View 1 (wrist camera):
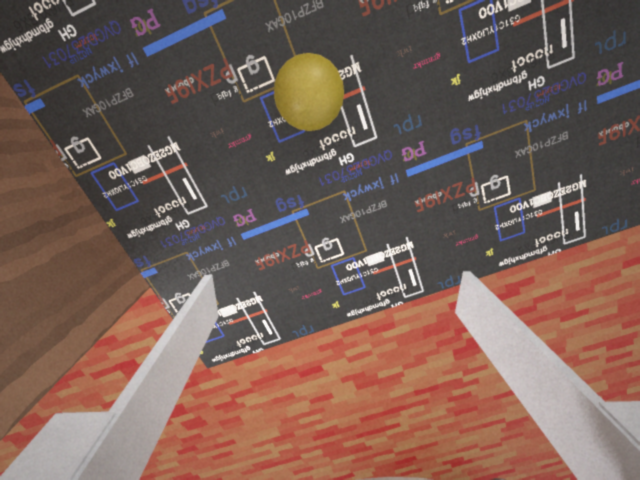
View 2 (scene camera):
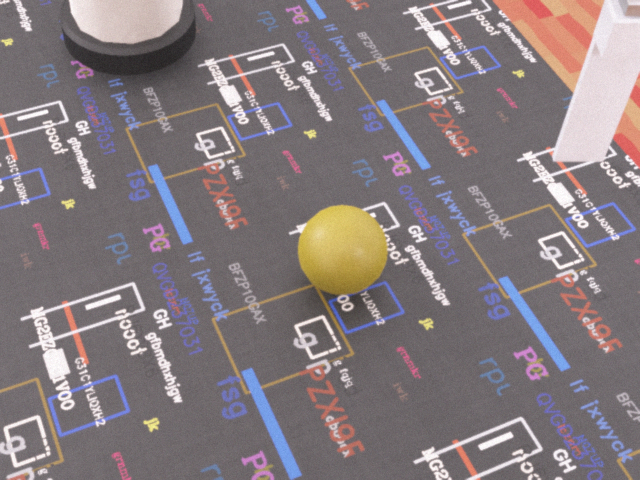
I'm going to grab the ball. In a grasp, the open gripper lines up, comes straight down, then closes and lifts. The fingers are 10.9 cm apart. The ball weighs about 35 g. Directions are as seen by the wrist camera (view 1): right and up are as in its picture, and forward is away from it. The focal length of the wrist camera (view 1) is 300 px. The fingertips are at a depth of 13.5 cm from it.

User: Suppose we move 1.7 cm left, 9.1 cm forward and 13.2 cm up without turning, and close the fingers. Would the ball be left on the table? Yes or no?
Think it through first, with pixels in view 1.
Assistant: Open fingertips: (236, 97) and (380, 96)
Their height above the table: 0.5 cm
Way in: clear.
The fingers overlap it by 4.3 cm from their tips.
Width at the pads: 4.8 cm
Once gripped, the pads press on it head-on.
Weight: about 35 g
Center of mass: (309, 93), 0.1 cm horizontally from the middle of where it's gripped
The pads can hold that.
Answer: No
